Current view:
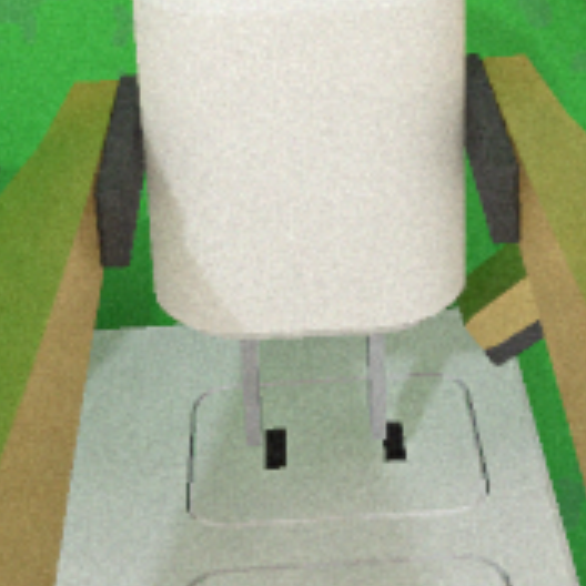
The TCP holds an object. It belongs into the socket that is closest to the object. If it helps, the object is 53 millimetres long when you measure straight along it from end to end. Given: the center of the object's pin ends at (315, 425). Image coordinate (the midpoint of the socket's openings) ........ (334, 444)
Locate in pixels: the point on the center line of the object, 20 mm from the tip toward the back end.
(308, 255)

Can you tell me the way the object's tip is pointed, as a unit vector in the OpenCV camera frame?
[0.03, 0.94, 0.33]

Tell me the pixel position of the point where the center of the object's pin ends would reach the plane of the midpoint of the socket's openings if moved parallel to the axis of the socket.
(318, 477)

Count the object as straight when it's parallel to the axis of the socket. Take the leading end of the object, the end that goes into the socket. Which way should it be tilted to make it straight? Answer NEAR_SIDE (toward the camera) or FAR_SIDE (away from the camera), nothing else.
NEAR_SIDE

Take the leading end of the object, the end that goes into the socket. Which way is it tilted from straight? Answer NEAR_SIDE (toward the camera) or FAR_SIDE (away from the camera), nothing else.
FAR_SIDE

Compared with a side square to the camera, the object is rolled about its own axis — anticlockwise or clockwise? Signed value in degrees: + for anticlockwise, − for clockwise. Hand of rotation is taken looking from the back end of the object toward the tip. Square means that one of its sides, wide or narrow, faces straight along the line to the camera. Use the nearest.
0.5

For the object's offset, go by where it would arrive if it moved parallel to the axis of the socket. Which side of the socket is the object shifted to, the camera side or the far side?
The camera side, 5 mm.
